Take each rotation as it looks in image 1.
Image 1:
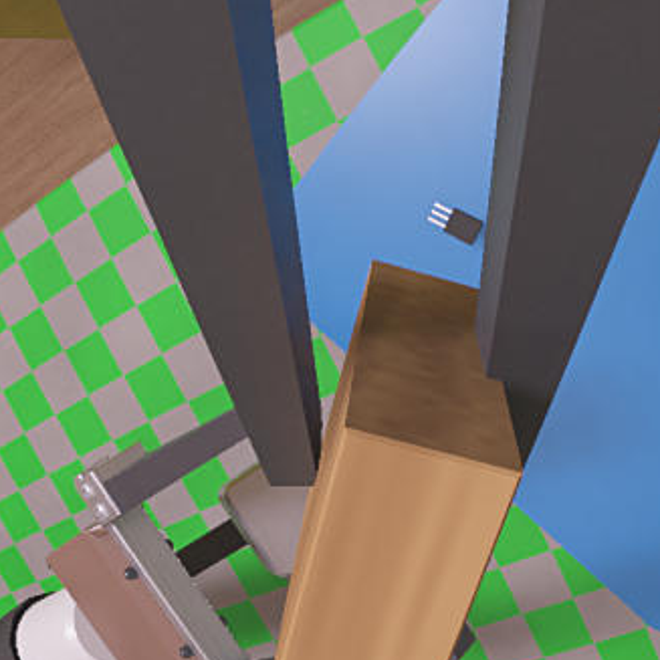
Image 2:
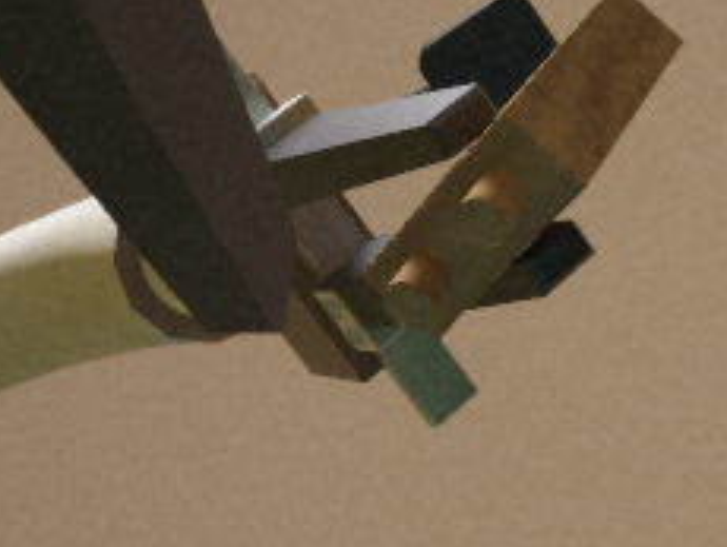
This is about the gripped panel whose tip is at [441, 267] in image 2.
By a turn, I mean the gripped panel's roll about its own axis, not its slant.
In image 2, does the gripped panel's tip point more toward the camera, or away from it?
Toward

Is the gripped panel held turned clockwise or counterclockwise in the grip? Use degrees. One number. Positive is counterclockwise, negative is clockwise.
-16
